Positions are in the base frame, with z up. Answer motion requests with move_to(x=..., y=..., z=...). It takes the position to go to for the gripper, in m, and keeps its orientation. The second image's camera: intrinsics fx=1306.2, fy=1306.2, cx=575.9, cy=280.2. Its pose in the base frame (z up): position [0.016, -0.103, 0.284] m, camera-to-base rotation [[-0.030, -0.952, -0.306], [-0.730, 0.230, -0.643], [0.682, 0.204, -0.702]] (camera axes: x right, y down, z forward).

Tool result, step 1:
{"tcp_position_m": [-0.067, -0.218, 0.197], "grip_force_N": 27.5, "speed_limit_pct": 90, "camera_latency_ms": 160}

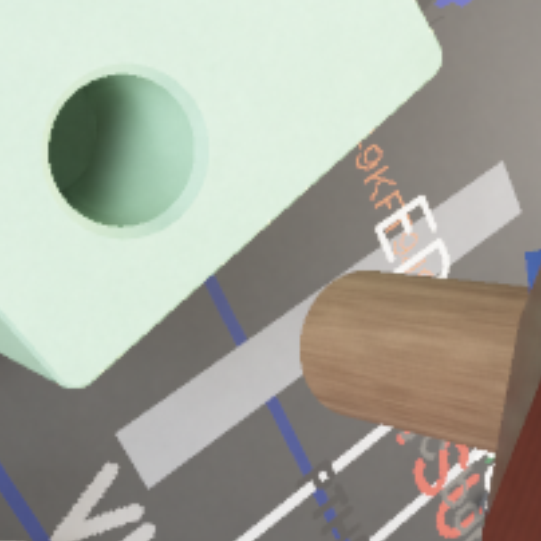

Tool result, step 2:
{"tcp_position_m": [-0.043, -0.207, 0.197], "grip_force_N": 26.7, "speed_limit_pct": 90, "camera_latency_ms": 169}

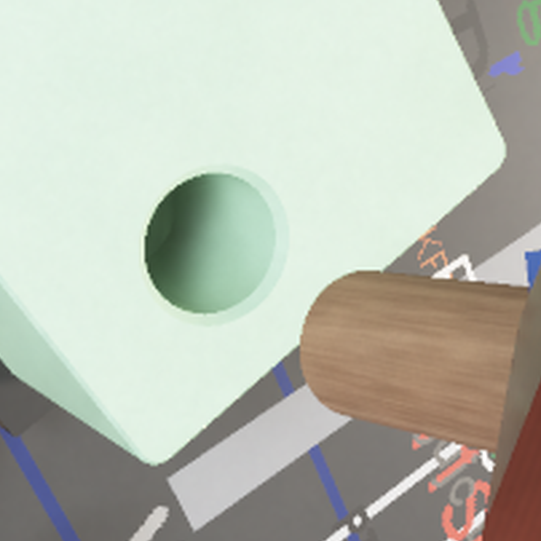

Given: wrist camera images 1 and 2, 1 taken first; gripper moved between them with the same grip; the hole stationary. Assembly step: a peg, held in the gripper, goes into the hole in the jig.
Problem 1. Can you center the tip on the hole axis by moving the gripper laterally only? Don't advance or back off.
move_to(x=-0.036, y=-0.207, z=0.197)
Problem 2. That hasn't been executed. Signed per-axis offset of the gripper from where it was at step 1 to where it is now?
[0.024, 0.011, 0.000]
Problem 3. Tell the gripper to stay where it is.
move_to(x=-0.043, y=-0.207, z=0.197)
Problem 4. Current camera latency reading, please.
169 ms
